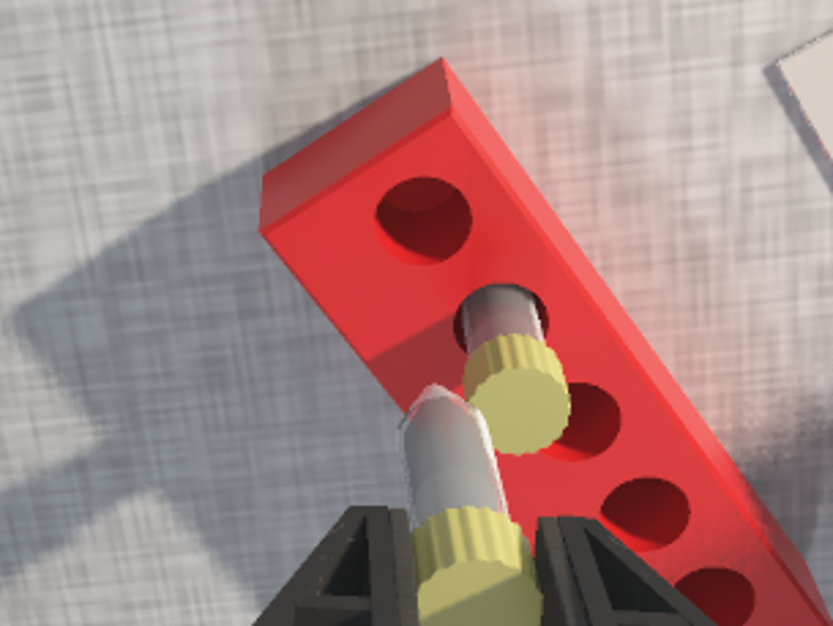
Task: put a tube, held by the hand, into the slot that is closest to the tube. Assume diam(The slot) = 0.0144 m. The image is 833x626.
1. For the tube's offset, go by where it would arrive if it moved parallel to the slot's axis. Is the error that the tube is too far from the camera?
Yes
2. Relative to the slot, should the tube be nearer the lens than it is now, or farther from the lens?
Nearer
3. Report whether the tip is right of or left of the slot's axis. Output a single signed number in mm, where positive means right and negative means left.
-1.5
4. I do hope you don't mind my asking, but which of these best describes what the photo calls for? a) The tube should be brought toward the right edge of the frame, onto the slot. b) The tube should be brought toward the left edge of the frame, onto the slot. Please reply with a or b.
a
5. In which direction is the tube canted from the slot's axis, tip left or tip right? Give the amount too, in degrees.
Left, 2°
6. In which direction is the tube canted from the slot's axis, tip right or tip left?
Left
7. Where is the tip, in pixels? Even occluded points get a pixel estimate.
(434, 393)
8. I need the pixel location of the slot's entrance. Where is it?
(423, 221)
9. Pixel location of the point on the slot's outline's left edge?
(374, 227)
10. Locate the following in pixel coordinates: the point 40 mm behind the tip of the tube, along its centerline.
(471, 589)
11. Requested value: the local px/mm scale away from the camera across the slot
6.2
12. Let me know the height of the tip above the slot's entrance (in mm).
36.2 mm
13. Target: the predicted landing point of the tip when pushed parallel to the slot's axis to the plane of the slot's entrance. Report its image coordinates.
(418, 267)
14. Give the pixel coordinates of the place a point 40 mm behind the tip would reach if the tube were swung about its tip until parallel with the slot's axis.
(458, 589)
